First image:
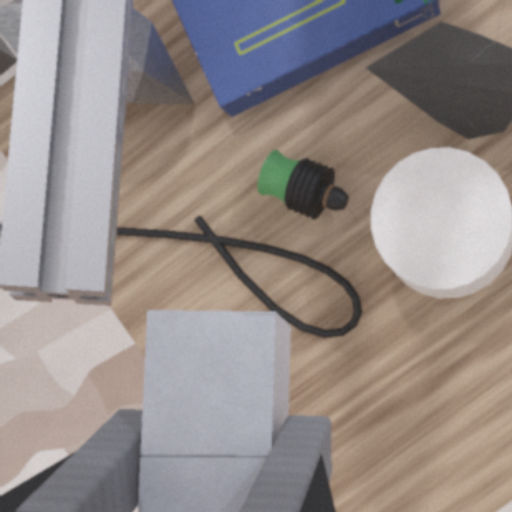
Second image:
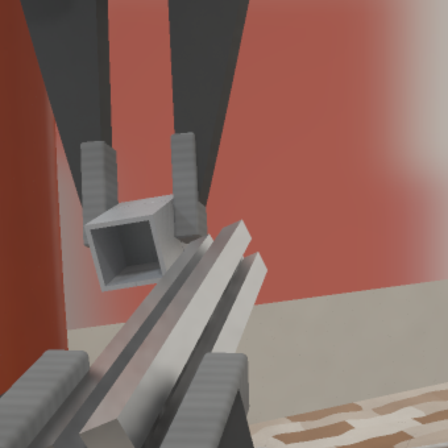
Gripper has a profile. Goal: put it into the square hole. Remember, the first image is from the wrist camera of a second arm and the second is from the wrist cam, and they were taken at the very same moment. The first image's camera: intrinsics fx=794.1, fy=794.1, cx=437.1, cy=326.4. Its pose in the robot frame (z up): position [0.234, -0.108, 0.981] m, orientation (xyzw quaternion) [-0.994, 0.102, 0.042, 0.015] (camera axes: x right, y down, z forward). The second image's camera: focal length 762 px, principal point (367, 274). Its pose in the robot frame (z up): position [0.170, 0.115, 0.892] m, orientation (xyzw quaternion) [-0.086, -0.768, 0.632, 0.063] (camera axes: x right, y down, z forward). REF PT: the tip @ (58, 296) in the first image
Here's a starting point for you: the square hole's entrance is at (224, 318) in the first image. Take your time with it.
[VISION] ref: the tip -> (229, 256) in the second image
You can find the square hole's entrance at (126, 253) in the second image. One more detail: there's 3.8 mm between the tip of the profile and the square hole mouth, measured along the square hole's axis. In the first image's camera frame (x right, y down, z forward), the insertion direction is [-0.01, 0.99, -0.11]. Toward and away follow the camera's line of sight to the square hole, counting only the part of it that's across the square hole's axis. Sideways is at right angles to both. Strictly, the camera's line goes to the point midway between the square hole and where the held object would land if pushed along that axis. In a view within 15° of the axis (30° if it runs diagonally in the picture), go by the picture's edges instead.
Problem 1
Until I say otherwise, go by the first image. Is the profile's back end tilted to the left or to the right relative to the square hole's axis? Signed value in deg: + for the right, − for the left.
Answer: 1

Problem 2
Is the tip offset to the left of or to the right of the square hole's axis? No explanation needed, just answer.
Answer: Left

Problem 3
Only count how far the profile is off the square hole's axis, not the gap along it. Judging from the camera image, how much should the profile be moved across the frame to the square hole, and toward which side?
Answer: 25.2 mm toward the right

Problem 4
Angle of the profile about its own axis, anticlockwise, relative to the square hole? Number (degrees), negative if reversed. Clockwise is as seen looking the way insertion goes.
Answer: 15

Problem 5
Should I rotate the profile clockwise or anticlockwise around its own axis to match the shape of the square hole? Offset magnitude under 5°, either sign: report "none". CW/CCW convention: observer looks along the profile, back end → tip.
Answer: Clockwise

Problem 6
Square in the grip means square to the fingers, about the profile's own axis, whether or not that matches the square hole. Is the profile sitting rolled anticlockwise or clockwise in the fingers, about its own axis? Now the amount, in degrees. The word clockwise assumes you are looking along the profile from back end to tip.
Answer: 25° anticlockwise

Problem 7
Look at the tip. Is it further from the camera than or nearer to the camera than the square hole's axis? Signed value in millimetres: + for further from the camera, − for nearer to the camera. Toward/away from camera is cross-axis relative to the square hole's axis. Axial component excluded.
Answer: 12.1

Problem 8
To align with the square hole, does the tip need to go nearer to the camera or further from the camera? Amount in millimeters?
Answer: 12.1 mm nearer

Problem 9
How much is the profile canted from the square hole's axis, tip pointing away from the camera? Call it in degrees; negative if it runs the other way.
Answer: -1
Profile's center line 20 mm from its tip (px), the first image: (67, 177)
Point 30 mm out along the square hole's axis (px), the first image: (231, 135)
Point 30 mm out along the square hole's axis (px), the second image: (88, 286)
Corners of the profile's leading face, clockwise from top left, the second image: (190, 241), (242, 219), (267, 270), (216, 291)
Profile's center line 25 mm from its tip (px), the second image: (211, 286)
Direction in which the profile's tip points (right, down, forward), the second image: [-0.01, -0.31, 0.95]
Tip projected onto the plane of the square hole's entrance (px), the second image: (231, 252)
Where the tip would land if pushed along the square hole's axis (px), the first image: (56, 319)
